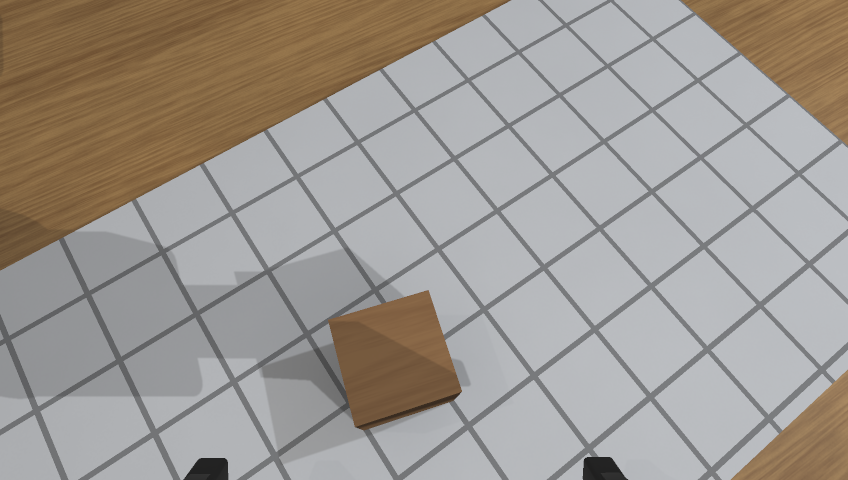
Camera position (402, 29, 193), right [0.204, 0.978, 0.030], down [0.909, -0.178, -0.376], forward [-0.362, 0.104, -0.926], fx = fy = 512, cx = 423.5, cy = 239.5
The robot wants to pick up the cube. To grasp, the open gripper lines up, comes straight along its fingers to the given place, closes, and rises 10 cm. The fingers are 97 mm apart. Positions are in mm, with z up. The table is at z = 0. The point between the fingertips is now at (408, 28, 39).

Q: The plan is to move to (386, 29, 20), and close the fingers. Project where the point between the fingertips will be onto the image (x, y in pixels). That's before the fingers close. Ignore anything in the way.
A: (399, 393)

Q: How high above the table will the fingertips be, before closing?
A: 20 mm

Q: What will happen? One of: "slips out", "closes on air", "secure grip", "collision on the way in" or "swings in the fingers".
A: secure grip
